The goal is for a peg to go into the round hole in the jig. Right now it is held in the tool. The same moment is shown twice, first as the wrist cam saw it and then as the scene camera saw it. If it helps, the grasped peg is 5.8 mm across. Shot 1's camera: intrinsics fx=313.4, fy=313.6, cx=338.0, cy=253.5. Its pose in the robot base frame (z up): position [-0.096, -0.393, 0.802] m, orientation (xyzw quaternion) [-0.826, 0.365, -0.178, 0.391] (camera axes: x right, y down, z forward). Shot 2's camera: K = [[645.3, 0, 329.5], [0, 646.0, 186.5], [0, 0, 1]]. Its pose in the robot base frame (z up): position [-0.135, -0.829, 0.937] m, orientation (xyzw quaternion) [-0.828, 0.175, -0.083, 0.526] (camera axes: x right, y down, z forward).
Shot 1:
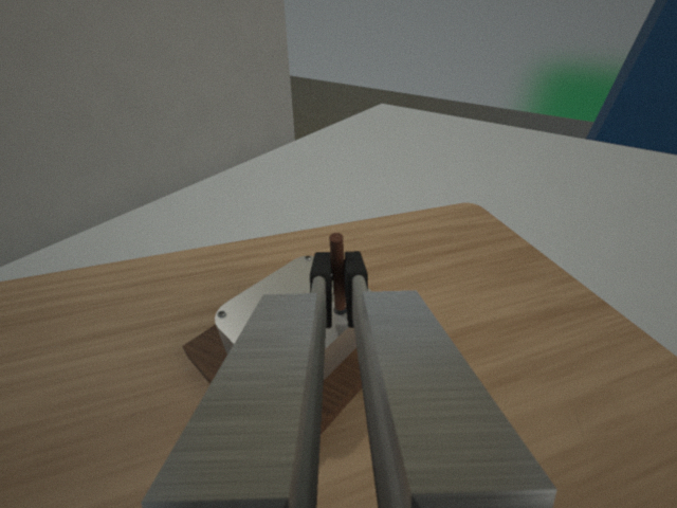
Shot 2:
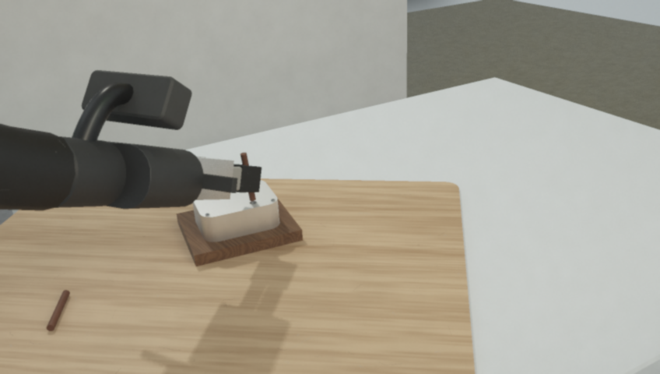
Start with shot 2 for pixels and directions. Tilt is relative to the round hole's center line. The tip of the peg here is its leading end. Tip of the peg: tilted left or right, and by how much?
Right by 5°
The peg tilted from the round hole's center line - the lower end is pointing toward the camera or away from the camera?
away
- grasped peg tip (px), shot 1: (340, 305)
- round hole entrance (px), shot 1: (340, 309)
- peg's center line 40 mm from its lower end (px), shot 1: (336, 247)
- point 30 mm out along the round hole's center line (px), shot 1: (340, 265)
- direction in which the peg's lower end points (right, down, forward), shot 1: [0.04, 0.73, 0.69]
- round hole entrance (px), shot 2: (253, 202)
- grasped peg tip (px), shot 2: (252, 199)
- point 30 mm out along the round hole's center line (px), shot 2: (249, 171)
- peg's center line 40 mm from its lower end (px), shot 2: (244, 159)
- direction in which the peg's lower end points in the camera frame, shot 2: [0.12, 0.87, 0.47]
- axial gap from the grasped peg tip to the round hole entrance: 2.9 mm
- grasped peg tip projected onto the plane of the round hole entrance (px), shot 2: (253, 202)
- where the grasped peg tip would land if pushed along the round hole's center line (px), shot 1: (339, 309)
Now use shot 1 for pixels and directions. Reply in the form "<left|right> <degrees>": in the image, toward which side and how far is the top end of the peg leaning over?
left 3
